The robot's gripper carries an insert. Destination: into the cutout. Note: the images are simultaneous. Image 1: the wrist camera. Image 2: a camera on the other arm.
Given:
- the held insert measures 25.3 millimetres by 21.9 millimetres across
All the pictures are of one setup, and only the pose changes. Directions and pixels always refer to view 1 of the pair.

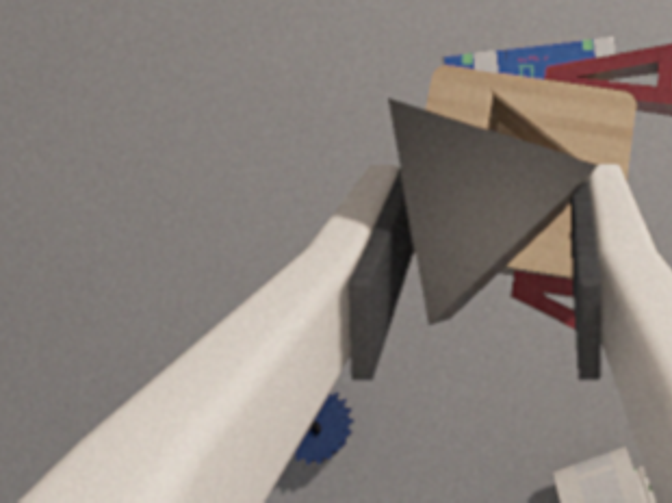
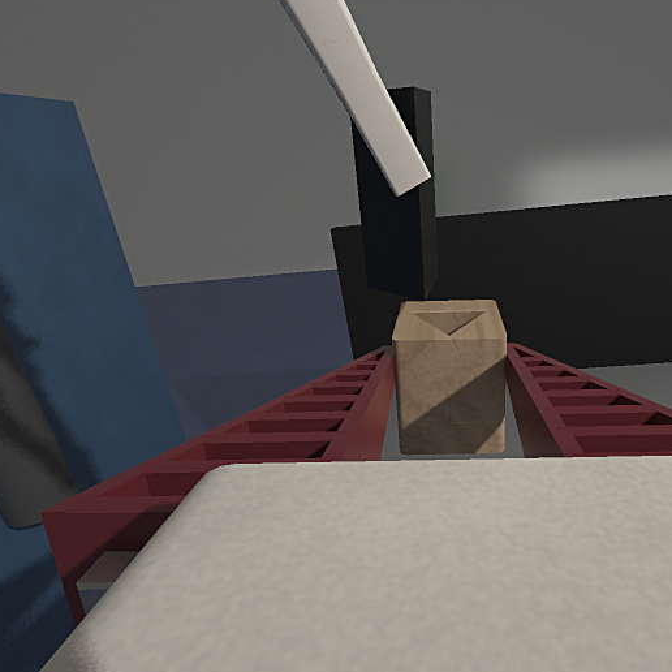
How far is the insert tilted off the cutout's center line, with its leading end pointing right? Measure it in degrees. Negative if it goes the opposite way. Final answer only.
-3
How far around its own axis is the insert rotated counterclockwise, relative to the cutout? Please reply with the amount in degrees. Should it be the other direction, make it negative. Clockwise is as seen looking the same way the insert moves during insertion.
+21
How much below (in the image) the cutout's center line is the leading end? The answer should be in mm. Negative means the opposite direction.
+11.6
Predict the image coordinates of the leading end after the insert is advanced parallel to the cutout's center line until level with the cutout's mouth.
(482, 235)

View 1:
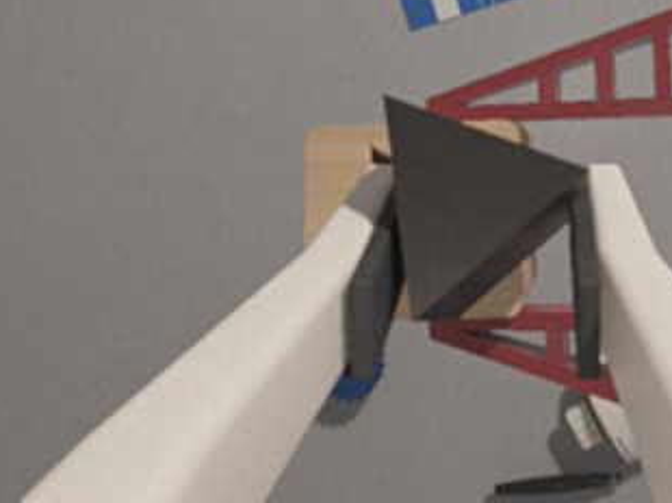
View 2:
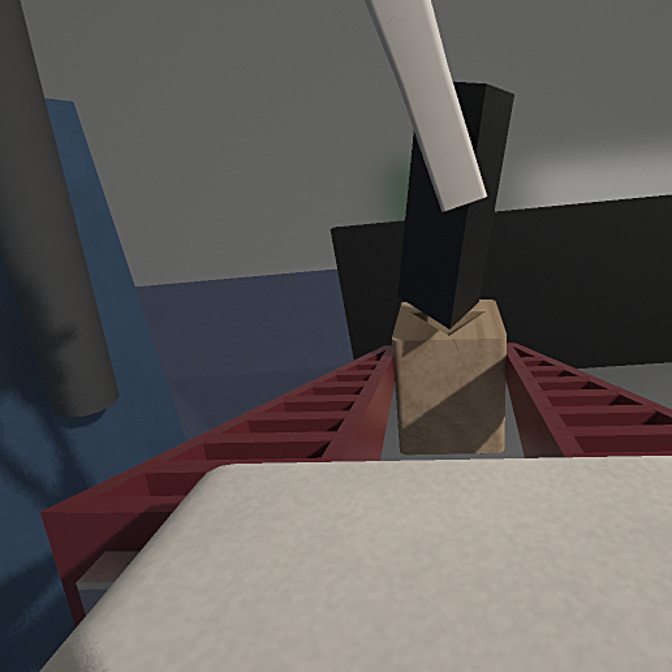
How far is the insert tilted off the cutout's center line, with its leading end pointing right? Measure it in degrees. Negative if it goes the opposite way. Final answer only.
-3
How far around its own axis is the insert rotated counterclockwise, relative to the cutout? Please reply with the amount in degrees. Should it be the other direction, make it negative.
+9
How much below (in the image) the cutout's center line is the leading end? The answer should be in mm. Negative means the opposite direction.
+1.4
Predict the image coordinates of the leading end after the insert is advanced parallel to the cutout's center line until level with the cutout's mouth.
(495, 228)

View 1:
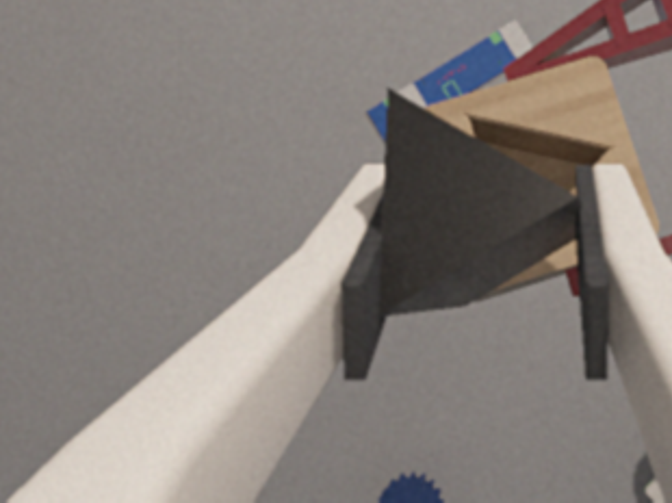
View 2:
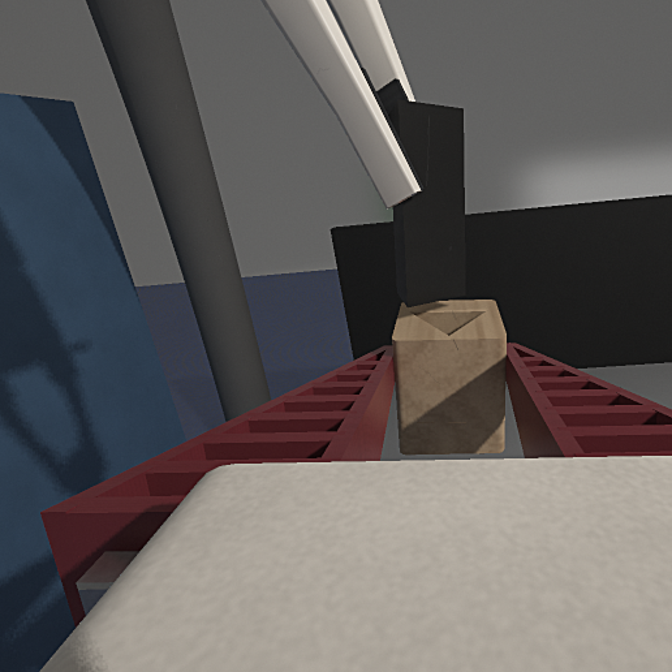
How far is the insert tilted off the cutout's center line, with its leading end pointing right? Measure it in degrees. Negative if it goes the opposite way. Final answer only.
+5
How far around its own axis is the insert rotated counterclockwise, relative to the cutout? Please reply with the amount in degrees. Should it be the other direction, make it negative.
-17
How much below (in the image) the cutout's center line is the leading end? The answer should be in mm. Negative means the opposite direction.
+9.6
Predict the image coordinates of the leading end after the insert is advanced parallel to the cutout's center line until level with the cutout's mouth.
(511, 229)
